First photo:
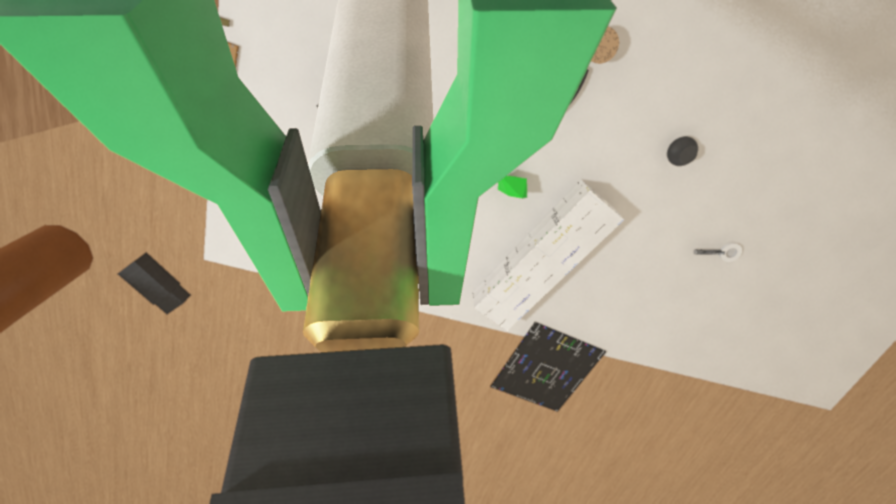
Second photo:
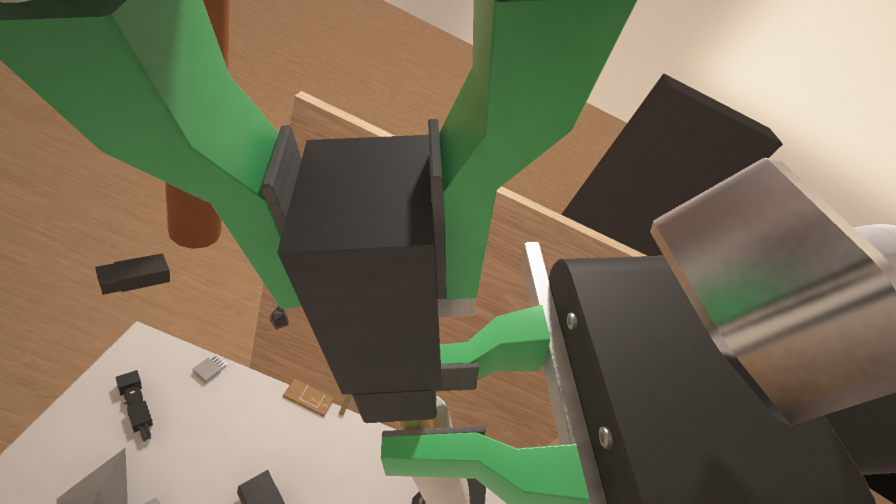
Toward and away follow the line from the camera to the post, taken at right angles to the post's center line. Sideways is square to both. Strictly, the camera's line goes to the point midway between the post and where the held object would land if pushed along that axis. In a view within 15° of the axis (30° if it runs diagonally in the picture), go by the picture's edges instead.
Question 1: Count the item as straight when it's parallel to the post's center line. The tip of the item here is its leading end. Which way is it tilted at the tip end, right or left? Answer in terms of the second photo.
left
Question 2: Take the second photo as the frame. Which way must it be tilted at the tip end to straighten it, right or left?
right
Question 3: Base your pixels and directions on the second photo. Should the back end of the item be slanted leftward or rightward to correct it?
It should be slanted leftward.
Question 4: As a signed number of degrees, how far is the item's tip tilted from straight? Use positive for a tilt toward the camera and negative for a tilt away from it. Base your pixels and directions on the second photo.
-4°
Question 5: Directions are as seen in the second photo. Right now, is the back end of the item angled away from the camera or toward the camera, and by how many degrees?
Toward the camera, 4 degrees
